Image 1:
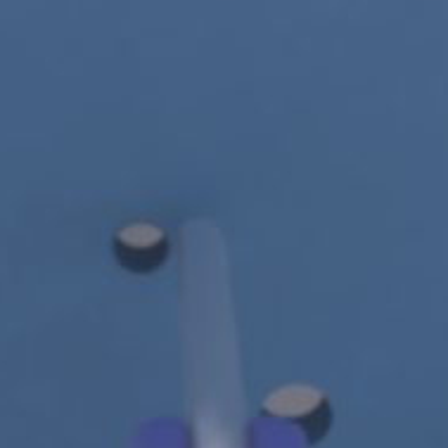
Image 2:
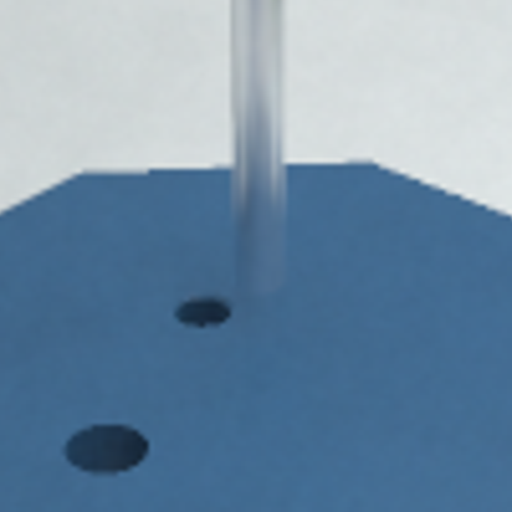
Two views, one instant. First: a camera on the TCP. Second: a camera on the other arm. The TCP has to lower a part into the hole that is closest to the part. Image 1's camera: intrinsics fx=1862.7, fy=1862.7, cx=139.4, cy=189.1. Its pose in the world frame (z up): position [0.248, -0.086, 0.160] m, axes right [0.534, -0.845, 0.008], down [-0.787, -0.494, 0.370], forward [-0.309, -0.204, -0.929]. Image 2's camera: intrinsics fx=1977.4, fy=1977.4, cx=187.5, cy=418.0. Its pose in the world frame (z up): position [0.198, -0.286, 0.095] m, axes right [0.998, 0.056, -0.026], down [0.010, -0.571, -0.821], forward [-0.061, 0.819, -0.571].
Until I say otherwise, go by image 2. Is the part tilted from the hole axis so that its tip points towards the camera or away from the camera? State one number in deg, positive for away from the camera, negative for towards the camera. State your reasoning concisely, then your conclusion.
If it were straight, the part would be seen about 59° from end-on
It's seen about 59° from end-on
Its tail end leans 59 - 59 = 0°
So: 0
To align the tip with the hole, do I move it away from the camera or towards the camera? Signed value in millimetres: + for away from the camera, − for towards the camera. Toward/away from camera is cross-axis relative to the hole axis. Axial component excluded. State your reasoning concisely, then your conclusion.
Image 2: tip at x=258, y=281, hole at x=202, y=309
Image 1: tip at x=199, y=241, hole at x=140, y=250
Let g be the gap along the axis, d the offset away from image 2's camera, and s the offset to the right in image 2
s ≈ 5.3 mm
In image 2 it looks 2.5 mm out along the axis: 0.85 g + 0.53 d - 0.01 s = 2.5
In image 1 it looks 5.5 mm across the axis (right is positive): -0.86 d + 0.51 s = 5.5
Solving: g = 5.0 mm, d = -3.3 mm
So: 3.3
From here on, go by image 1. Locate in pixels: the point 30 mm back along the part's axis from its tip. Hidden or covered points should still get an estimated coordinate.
x=213, y=392
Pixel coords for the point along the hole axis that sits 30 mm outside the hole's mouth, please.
x=144, y=398
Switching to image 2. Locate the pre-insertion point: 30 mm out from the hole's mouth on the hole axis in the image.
x=194, y=16
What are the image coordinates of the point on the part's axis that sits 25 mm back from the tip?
x=256, y=30
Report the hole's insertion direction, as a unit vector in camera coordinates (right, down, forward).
[0.03, 0.82, 0.57]
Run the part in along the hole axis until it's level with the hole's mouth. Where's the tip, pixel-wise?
x=258, y=326
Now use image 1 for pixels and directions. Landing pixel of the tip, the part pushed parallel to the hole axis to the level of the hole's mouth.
x=197, y=220
